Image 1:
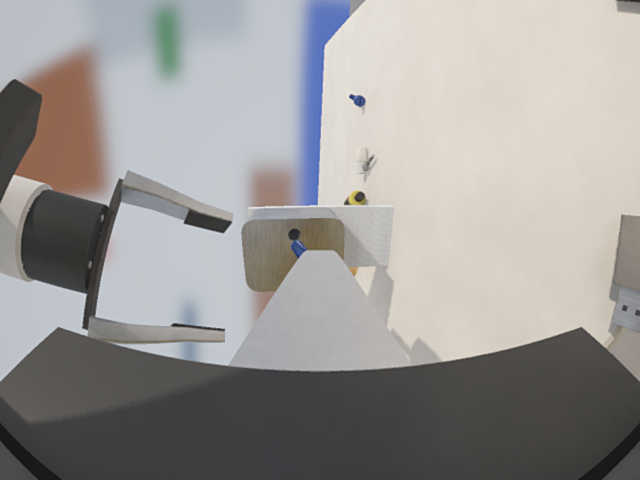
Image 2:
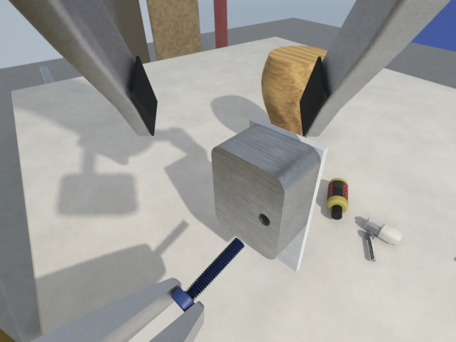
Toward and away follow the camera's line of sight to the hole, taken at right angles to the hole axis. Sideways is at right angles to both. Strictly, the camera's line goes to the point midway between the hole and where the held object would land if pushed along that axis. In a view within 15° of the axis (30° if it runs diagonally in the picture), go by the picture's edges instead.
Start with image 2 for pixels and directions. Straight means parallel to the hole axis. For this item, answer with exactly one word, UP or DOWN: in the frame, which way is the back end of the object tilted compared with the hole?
DOWN
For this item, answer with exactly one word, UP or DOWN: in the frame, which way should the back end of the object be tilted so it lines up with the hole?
UP
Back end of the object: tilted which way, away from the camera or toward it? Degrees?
Away from the camera, 11°
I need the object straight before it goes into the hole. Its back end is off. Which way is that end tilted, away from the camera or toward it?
Away from the camera.
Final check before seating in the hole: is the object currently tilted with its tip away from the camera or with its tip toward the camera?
It is tilted with its tip 11° toward the camera.
